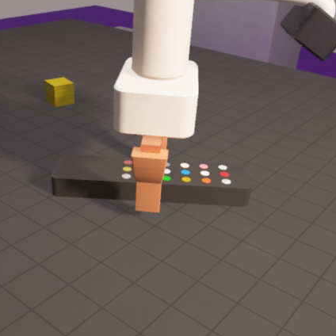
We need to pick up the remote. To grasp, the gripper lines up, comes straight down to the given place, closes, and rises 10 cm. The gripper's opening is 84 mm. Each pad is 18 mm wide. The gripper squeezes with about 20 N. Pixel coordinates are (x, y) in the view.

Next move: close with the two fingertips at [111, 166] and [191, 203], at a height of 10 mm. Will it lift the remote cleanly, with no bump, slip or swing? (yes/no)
no
